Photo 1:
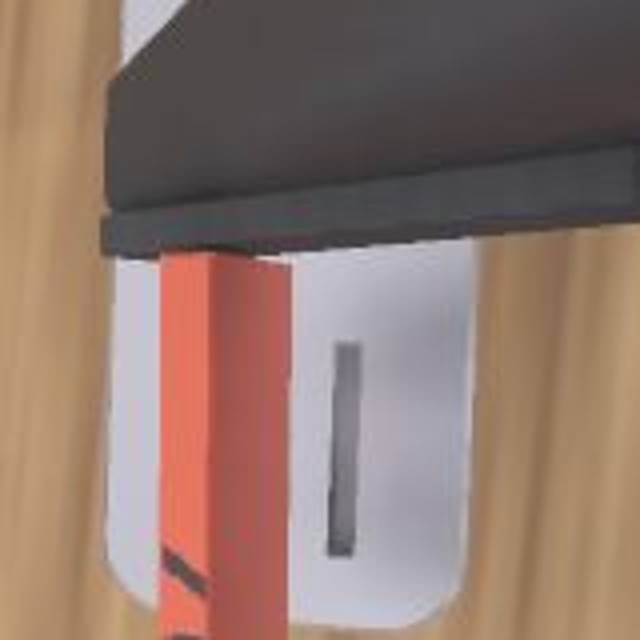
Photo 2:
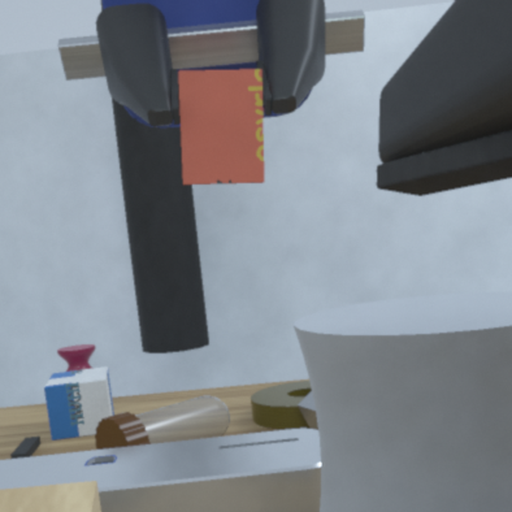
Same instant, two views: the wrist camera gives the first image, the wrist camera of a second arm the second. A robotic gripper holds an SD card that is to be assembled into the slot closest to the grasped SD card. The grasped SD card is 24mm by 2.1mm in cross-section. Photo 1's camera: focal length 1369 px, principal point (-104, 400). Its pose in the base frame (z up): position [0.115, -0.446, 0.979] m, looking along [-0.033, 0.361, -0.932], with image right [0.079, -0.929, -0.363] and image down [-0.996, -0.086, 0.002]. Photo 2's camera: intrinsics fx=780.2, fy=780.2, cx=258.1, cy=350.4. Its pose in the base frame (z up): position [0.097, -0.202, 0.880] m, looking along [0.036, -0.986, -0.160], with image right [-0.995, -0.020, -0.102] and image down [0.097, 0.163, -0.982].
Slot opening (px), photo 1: (344, 450)
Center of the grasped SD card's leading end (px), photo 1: (272, 461)
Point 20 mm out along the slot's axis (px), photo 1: (333, 457)
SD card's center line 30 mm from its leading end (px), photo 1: (192, 549)
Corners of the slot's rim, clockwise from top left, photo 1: (334, 341), (363, 342), (354, 558), (326, 556)
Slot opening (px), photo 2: (258, 443)
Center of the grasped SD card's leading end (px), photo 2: (223, 183)
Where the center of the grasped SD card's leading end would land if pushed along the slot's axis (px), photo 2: (251, 444)
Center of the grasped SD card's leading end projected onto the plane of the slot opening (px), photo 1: (345, 431)
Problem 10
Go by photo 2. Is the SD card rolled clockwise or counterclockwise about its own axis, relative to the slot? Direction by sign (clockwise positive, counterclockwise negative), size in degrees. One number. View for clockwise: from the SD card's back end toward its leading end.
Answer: -1
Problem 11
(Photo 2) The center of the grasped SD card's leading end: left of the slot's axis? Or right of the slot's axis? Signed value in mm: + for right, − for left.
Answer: -2.2
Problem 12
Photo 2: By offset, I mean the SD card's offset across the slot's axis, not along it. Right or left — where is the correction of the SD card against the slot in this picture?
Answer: Right
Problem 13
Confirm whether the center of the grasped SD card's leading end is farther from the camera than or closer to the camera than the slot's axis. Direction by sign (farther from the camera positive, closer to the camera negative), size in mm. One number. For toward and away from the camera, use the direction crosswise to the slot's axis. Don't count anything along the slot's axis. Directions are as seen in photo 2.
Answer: +0.1
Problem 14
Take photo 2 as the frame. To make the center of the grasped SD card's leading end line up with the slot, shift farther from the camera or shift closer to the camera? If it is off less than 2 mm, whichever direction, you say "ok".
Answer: ok
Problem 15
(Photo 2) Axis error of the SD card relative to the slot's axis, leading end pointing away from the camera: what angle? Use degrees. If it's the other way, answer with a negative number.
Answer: 0
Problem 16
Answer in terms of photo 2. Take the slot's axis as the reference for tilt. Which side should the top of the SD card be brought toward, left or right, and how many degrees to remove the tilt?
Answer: Left, 4°
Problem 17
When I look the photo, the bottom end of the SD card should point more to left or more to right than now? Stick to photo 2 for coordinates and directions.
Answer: right
